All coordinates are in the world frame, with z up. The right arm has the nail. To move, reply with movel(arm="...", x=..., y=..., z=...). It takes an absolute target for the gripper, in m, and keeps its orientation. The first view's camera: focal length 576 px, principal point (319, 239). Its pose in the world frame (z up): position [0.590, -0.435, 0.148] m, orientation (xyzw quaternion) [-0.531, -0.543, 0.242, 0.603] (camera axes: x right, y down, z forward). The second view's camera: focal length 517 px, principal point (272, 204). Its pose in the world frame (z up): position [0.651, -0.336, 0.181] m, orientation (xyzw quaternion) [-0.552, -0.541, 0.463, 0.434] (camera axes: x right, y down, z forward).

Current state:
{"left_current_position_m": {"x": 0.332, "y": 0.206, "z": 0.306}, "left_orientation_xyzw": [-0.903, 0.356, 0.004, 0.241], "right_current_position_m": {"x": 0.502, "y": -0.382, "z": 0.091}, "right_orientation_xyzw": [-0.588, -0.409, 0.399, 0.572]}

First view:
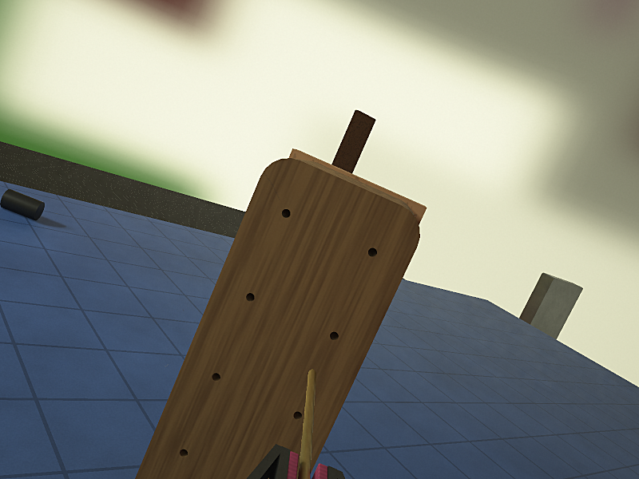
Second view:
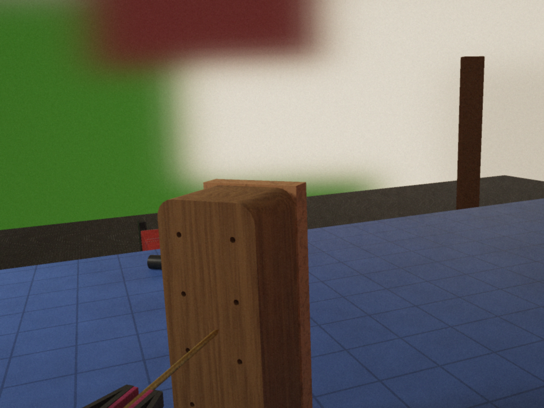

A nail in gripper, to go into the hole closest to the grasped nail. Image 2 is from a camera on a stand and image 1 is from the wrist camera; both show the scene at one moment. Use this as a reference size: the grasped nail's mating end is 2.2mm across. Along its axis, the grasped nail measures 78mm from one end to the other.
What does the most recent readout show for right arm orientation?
[-0.588, -0.409, 0.399, 0.572]
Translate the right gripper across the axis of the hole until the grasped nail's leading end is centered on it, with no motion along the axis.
movel(arm="right", x=0.503, y=-0.380, z=0.099)
